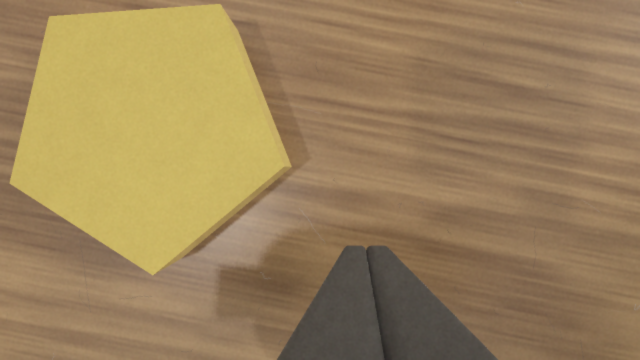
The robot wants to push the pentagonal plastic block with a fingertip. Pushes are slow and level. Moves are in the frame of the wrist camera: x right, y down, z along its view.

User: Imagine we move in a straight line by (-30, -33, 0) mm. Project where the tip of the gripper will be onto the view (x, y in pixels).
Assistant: (259, 135)

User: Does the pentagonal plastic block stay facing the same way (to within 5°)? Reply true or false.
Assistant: false
